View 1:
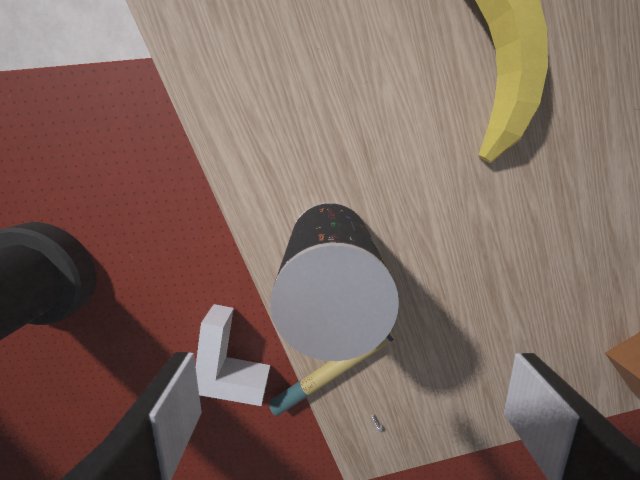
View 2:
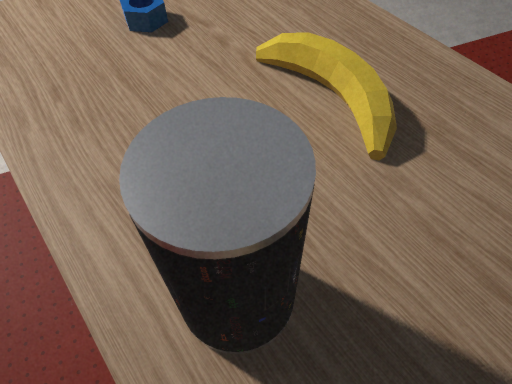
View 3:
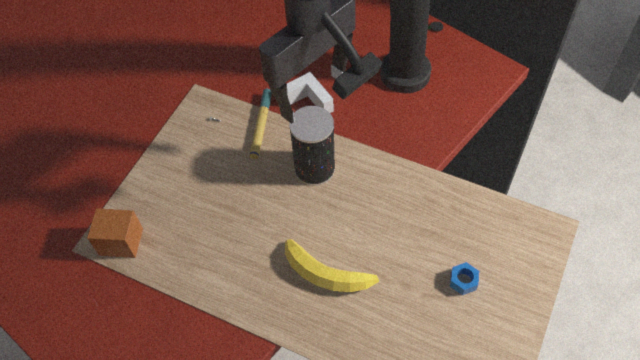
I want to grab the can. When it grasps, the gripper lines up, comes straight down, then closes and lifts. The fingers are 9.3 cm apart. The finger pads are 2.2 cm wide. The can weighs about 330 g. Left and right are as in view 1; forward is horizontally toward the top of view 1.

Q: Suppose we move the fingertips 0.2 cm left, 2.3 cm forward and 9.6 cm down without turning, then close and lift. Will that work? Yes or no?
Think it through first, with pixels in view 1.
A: Open fingertips: [253, 229] and [418, 229]
Their height above the table: 9.6 cm
Way in: clear.
The fingers overlap it by 2.6 cm from their tips.
They meet a corner or a slope.
That's too steep for friction to hold.
Answer: No
